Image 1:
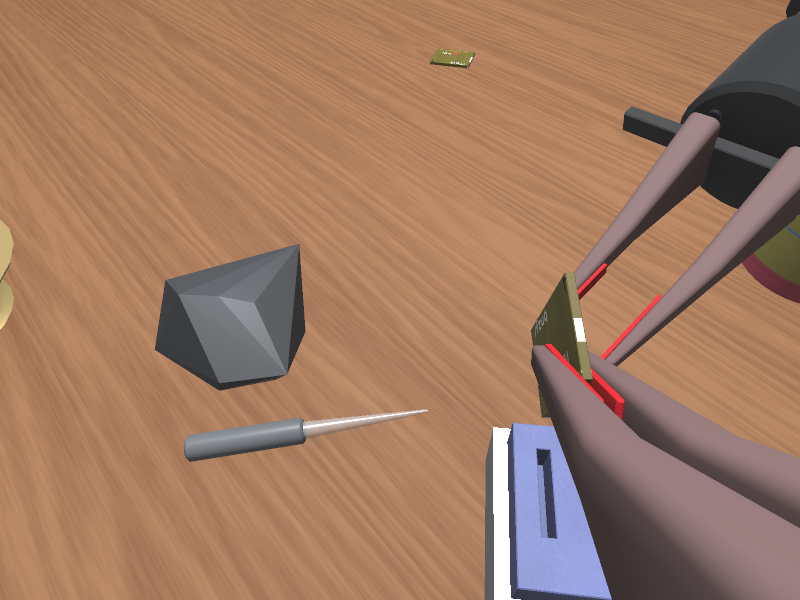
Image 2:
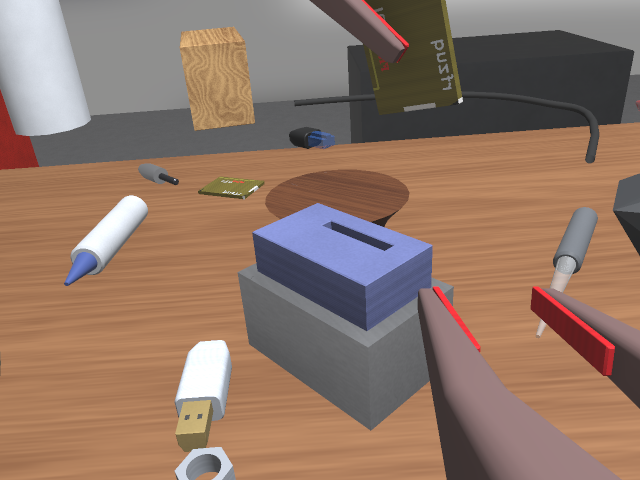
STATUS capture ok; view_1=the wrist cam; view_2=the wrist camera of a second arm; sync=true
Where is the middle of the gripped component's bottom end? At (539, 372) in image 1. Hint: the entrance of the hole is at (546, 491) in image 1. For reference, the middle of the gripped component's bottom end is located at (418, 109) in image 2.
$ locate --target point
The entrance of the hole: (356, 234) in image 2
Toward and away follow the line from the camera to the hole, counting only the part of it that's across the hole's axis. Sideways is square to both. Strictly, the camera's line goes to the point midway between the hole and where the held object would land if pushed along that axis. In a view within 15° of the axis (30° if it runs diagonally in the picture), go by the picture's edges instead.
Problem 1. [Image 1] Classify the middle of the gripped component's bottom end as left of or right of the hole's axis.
Left
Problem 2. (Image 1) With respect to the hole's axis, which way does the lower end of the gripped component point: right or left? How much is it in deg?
8 degrees left
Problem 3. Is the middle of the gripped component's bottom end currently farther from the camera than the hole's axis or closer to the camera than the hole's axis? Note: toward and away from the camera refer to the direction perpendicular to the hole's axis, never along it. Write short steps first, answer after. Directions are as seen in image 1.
Image 1: lower end at (539, 372), hole at (546, 491)
Image 2: lower end at (418, 109), hole at (356, 234)
Let g be the gap along the axis, d the offset away from image 1's camera, and s the offset to the right in image 1
s ≈ -13.7 mm
In image 1 it looks 24.9 mm out along the axis: 0.38 g + 0.92 d + 0.1 s = 24.9
In image 2 it looks 31.4 mm out along the axis: 0.89 g - 0.42 d - 0.17 s = 31.4
Solving: g = 38.6 mm, d = 12.6 mm
=> Farther
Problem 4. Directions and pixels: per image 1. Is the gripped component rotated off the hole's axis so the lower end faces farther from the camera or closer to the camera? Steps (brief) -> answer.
Lower end at (539, 372)
30 mm back along its center line: (575, 327)
If it were straight, that would be at (564, 299)
The difference has a component of 19.2 px closer to the camera
At about 3.61 px/mm, that's 19.2 / 3.61 = 5.3 mm
Its tail end leans asin(5.3 / 30) = 10° that way, so its lower end points farther from the camera
=> Farther
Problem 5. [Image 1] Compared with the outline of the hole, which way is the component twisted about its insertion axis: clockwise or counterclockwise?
It's twisted counterclockwise.
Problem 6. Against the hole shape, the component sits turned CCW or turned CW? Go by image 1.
CCW
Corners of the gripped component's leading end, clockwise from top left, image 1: (530, 330), (538, 330), (550, 418), (541, 418)
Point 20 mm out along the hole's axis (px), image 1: (560, 465)
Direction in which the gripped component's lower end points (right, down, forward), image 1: [0.00, 0.44, 0.90]
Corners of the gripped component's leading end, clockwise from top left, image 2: (379, 115), (383, 113), (463, 102), (459, 104)
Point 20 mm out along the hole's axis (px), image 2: (353, 172)
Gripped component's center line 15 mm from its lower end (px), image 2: (406, 49)
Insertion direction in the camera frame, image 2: [0.07, 0.88, 0.46]
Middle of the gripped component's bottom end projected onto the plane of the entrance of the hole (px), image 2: (416, 242)
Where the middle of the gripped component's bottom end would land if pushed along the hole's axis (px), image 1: (518, 435)
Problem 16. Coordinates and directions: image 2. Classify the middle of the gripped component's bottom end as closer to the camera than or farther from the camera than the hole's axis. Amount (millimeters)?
5.3 mm closer
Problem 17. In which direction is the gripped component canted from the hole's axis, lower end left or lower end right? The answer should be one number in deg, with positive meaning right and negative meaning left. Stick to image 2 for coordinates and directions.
12
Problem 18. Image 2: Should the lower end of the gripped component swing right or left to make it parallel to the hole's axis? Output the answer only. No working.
Left
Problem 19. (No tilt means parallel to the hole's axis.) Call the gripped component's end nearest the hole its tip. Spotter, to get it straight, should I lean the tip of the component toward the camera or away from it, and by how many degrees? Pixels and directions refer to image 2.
Away from the camera, 6°
